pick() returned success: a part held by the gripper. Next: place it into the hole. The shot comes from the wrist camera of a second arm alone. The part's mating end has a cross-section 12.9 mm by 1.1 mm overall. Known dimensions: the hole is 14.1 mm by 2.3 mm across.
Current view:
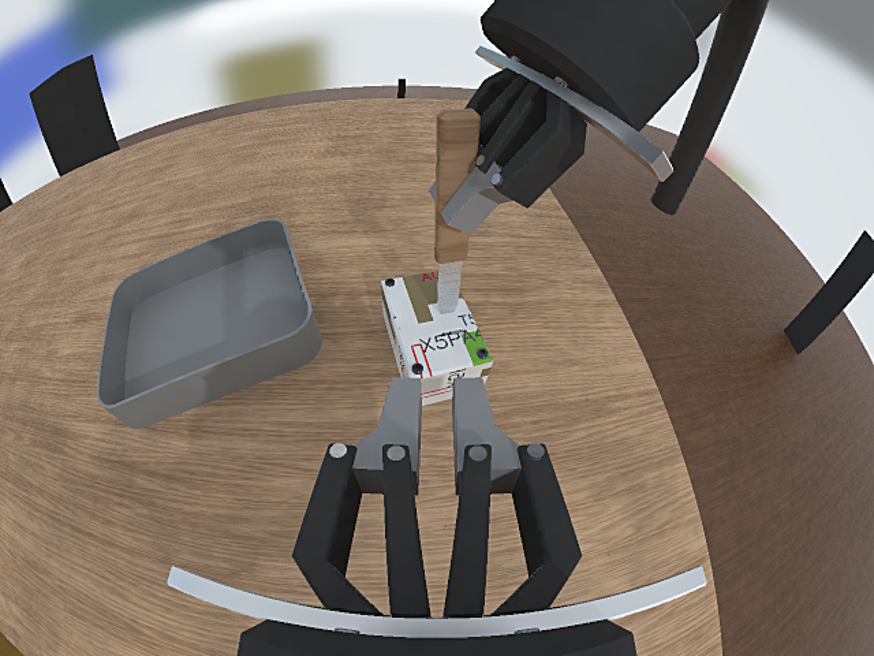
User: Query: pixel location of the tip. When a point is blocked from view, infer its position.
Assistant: [447, 312]

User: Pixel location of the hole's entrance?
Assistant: [452, 331]

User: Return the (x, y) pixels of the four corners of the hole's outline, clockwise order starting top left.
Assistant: [440, 332], [462, 328], [463, 331], [442, 335]

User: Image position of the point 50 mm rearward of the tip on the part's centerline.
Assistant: [450, 253]

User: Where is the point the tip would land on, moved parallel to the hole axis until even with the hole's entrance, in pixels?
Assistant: [447, 313]

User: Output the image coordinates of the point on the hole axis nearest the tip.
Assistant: [452, 331]

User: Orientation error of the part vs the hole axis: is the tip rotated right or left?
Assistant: right

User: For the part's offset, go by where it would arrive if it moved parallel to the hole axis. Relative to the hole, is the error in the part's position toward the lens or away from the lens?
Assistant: Away from the lens

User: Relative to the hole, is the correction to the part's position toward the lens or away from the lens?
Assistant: Toward the lens

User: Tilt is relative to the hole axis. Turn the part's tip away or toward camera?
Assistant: toward
